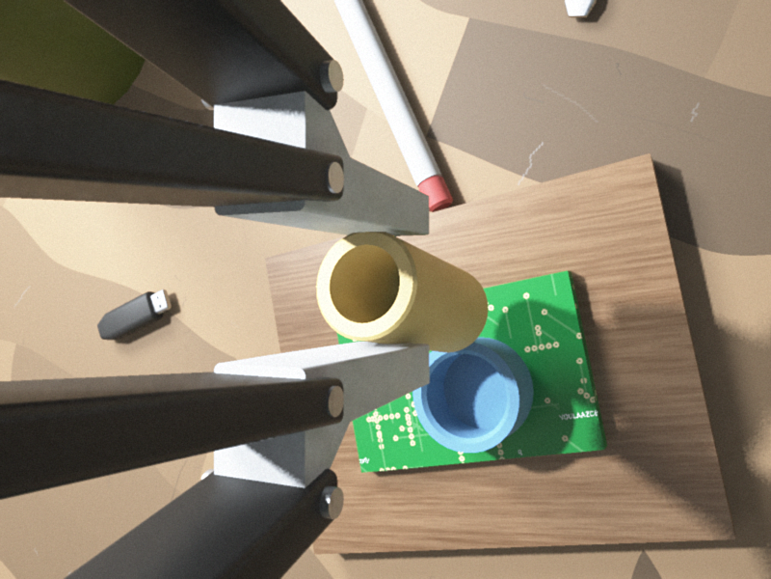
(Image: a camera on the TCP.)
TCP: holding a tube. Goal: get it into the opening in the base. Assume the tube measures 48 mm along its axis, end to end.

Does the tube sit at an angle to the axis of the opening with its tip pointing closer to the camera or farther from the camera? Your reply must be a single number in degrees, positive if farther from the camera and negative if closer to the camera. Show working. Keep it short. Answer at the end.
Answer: Tip at (446, 309)
30 mm back along its center line: (400, 295)
If it were straight, that would be at (398, 313)
The difference has a component of 5.3 px closer to the camera
At about 4.14 px/mm, that's 5.3 / 4.14 = 1.3 mm
Its back end leans asin(1.3 / 30) = 2° that way, so its tip points farther from the camera
Answer: +2
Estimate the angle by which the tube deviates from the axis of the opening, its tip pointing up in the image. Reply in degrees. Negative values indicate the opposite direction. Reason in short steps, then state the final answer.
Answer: Tip at (446, 309)
30 mm back along its center line: (400, 295)
If it were straight, that would be at (398, 313)
The difference has a component of 17.3 px up in the image
At about 4.51 px/mm, that's 17.3 / 4.51 = 3.8 mm
Its back end leans asin(3.8 / 30) = 7° that way, so its tip points down in the image
Answer: -7
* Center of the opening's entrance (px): (464, 396)
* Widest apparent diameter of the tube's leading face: 85 px
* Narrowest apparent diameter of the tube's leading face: 79 px
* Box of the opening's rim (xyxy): [425, 354, 505, 439]
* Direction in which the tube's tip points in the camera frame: [0.43, 0.13, 0.89]
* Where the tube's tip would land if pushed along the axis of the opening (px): (457, 309)
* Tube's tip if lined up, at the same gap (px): (453, 401)
